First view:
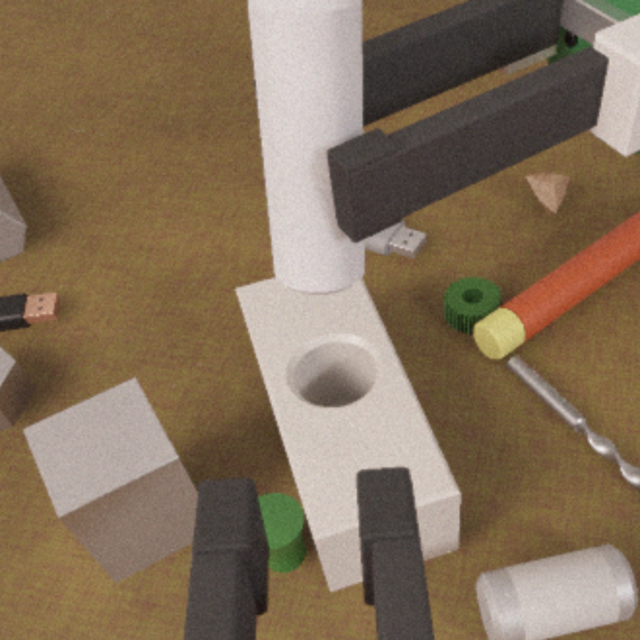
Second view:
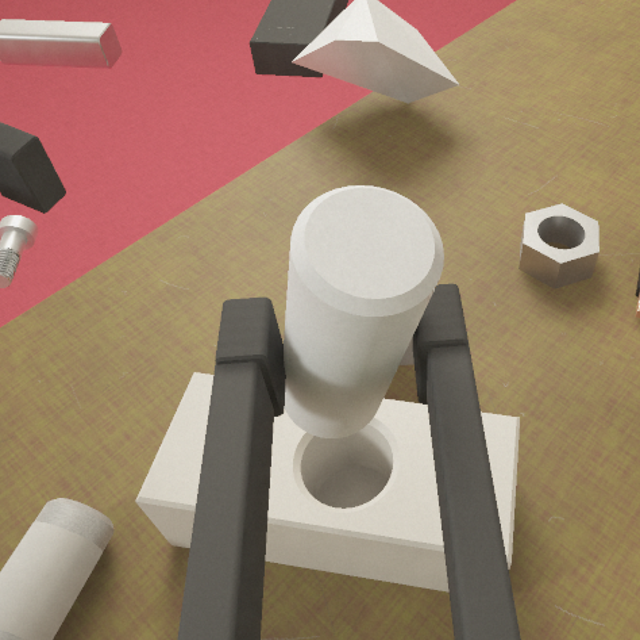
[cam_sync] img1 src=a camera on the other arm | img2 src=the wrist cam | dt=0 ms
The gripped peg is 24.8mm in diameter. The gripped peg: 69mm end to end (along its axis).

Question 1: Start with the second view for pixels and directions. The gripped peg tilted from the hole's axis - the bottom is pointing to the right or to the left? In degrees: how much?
left, 8.8°
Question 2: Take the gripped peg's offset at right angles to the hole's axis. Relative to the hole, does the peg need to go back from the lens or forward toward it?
Back from the lens, 0.7 mm.
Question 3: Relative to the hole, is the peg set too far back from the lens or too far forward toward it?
Too far forward toward the lens, 0.7 mm.
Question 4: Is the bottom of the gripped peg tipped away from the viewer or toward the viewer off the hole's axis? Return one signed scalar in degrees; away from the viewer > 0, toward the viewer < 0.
13.3
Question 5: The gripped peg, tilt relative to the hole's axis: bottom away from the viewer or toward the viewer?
away
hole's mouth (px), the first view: (334, 369)
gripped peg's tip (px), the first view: (320, 276)
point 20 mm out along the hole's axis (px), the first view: (326, 326)
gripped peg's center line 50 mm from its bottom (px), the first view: (309, 81)
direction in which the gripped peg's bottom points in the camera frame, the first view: [-0.01, 0.76, 0.65]
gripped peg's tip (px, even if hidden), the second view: (331, 391)
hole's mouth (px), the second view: (346, 459)
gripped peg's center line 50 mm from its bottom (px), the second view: (356, 295)
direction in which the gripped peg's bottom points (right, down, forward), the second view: [-0.20, 0.50, 0.84]
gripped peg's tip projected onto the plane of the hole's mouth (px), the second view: (345, 462)
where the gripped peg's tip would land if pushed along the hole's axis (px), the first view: (337, 369)
